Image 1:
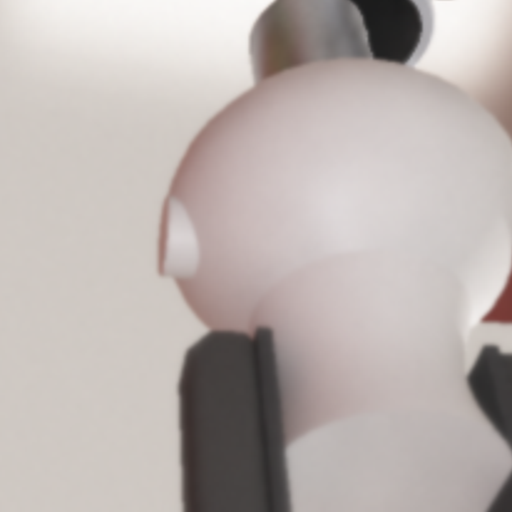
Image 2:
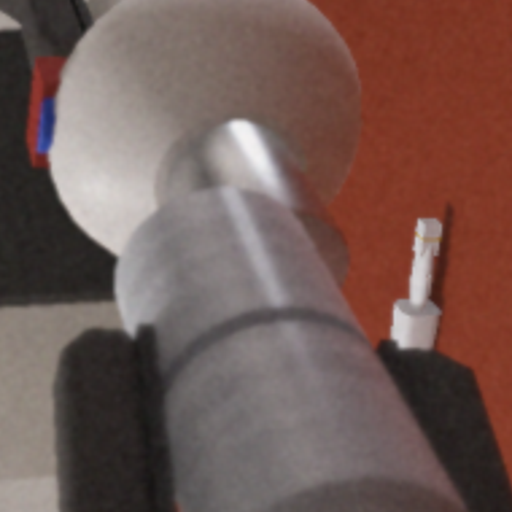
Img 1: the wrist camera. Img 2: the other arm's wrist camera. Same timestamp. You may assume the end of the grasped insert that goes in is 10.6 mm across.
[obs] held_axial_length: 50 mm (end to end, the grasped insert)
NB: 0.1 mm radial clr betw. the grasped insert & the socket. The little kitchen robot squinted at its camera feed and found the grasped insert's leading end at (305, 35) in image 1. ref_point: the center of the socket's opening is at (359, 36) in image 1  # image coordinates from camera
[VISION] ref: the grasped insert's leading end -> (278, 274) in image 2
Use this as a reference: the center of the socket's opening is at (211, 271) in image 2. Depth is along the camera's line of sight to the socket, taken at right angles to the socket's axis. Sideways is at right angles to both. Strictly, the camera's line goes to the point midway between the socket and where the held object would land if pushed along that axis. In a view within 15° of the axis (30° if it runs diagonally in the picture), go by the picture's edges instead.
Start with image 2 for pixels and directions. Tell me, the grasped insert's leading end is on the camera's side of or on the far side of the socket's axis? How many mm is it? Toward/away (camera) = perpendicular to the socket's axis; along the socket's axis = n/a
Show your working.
Image 2: tip at (278, 274), socket at (211, 271)
Image 1: tip at (305, 35), socket at (359, 36)
Let g be the gap along the axis, d the offset away from image 2's camera, and s the offset to the right in image 2
s ≈ 4.1 mm
In image 2 it looks -2.1 mm out along the axis: 0.55 g - 0.83 d + 0.03 s = -2.1
In image 1 it looks -1.4 mm out along the axis: 0.59 g + 0.45 d - 0.67 s = -1.4
Solving: g = 0.2 mm, d = 2.8 mm
Final answer: far side, 2.8 mm
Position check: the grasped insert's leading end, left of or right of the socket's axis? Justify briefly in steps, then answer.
Tip at (278, 274), socket at (211, 271)
Gap along the axis ≈ 0.2 mm
Pushed straight in, it lands at (279, 275)
Its miss has a component of 59.3 px right
Scale that way ≈ 14.33 px/mm
Offset = 59.3 / 14.33 = 4.1 mm
Final answer: right
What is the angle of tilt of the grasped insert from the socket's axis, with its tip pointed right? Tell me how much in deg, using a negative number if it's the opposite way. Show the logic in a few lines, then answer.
Tip at (278, 274)
30 mm back along its center line: (190, 108)
If it were straight, that would be at (193, 108)
The difference has a component of 2.2 px left
At about 11.3 px/mm, that's 2.2 / 11.3 = 0.2 mm
Its back end leans asin(0.2 / 30) = 0° that way
Final answer: 0
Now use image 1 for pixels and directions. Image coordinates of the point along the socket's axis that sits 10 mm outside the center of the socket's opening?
(373, 103)
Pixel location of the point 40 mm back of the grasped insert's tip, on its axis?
(366, 368)
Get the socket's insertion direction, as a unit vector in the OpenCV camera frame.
[0.05, -0.74, 0.67]
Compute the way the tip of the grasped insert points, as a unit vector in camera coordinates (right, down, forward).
[0.04, -0.74, 0.67]
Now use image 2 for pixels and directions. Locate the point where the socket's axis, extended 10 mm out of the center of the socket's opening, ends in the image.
(183, 206)
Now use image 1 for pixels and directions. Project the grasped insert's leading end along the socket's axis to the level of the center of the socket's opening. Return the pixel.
(305, 34)
